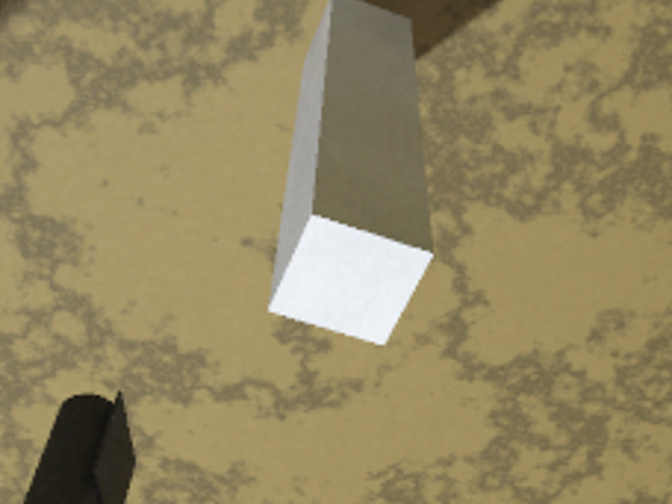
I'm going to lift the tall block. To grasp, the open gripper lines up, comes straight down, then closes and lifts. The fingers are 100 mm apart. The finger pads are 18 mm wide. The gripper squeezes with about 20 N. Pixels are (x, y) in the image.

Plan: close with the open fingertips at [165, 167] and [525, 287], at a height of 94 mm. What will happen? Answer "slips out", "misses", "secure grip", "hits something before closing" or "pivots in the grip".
secure grip
